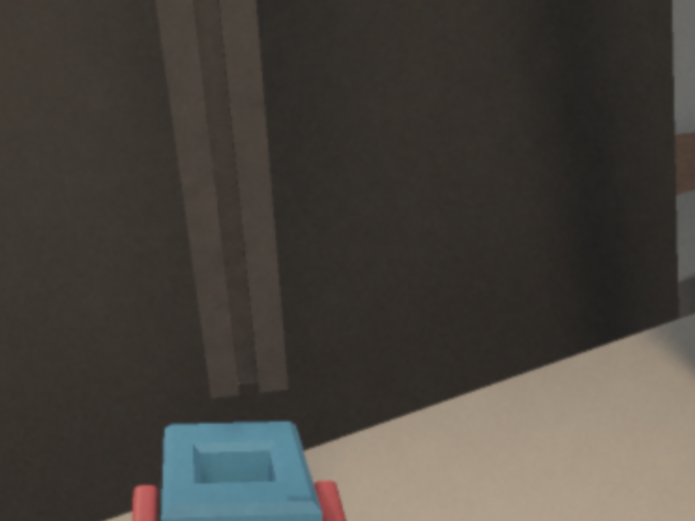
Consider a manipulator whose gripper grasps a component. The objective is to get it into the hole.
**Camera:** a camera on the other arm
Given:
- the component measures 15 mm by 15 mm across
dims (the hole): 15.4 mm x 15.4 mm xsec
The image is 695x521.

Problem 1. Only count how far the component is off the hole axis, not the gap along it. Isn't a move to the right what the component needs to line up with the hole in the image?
No
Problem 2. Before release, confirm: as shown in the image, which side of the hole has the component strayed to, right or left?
Right
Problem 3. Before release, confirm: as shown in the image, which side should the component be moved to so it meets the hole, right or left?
Left
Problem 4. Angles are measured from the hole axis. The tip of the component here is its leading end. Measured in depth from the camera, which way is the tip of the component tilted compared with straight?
Away from the camera
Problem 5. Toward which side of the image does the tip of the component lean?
Right
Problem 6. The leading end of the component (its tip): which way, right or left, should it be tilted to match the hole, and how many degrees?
Left, 6.0°
